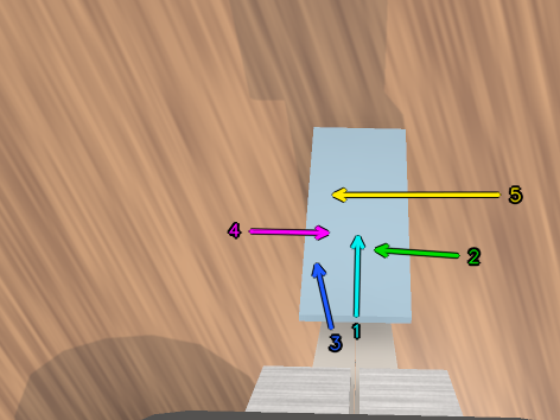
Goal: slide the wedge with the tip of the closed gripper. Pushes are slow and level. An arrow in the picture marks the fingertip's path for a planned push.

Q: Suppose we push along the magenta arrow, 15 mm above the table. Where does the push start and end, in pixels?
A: From (251, 231) to (326, 232)

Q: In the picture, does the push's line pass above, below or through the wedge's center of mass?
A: Through it

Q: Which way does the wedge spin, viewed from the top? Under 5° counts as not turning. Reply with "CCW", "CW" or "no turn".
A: no turn
